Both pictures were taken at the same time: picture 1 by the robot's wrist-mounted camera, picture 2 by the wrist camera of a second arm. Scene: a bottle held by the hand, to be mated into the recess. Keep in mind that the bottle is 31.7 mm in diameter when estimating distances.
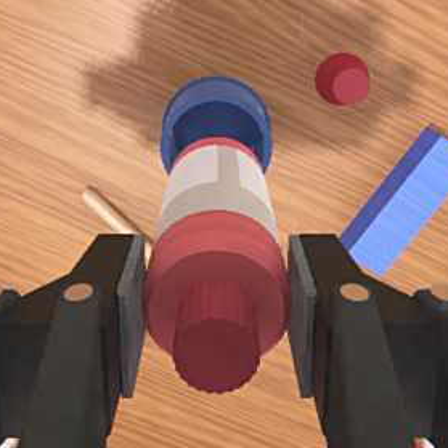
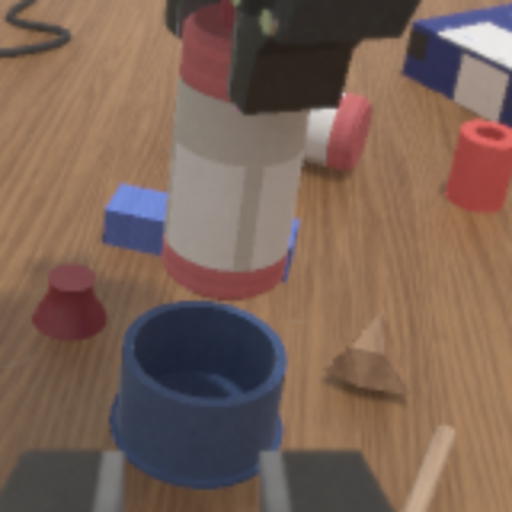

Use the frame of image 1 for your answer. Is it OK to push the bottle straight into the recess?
Yes. It's lined up and straight, so slide it straight in.
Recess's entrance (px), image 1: (216, 148)
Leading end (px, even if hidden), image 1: (216, 179)
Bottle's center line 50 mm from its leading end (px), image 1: (216, 263)
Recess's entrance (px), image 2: (205, 349)
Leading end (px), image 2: (222, 268)
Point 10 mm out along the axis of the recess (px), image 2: (208, 319)
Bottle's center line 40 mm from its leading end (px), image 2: (239, 130)
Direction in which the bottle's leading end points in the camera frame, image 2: [-0.09, 0.89, 0.44]
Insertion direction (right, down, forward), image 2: [-0.09, 0.89, 0.44]
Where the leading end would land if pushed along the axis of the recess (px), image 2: (212, 347)
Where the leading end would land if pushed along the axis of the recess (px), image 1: (216, 153)
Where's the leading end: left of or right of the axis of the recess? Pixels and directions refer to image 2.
Right
